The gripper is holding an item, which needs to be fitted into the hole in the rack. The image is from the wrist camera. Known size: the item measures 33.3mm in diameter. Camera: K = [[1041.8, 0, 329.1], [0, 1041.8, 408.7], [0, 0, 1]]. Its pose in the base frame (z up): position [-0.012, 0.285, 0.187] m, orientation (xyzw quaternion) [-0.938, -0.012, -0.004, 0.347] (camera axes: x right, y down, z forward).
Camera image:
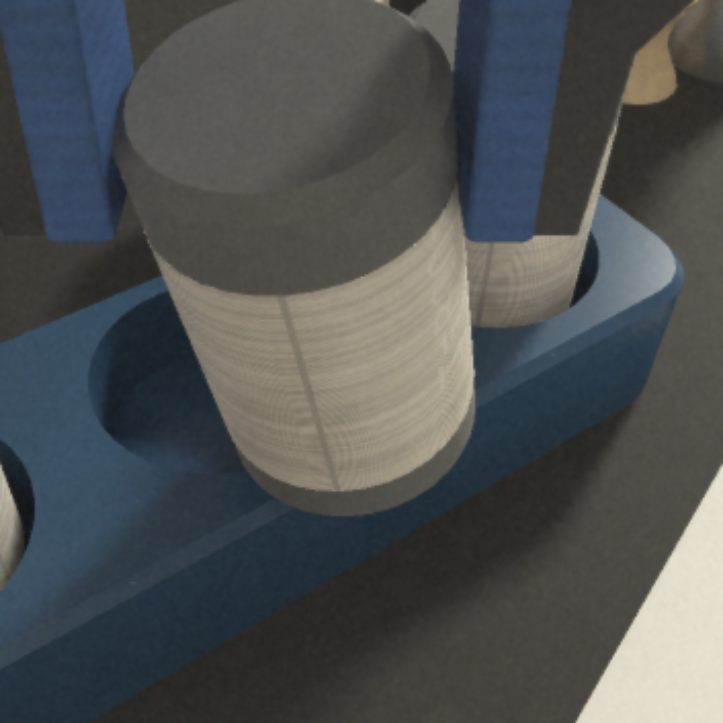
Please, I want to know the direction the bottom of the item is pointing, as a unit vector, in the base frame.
[0.17, 0.10, -0.98]

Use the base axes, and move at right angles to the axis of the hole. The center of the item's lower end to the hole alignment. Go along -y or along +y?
+y

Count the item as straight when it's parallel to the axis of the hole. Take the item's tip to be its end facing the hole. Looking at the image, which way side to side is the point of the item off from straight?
Right

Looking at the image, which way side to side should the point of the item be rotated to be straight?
Left

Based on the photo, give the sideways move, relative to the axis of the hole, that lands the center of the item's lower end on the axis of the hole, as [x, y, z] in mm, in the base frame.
[-20.2, 14.1, 0.0]

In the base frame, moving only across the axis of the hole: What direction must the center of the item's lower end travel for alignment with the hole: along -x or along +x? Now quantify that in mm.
20 mm -x

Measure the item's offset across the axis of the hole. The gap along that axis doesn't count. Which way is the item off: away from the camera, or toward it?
toward

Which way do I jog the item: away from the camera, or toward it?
away

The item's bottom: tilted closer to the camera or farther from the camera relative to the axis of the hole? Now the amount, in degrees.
5° farther

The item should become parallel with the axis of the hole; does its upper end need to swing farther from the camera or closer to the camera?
farther

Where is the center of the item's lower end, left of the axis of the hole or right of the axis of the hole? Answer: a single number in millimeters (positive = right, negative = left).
19

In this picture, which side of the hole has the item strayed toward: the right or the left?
It has strayed toward the right.
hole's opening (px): [219, 369]
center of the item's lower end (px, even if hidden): [354, 416]
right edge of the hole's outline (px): [349, 366]
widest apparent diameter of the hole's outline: 263 px
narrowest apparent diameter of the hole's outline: 191 px
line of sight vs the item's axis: 35°
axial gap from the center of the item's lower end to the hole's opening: 6 mm
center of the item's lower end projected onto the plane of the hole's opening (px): [352, 445]
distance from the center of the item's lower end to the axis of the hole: 25 mm
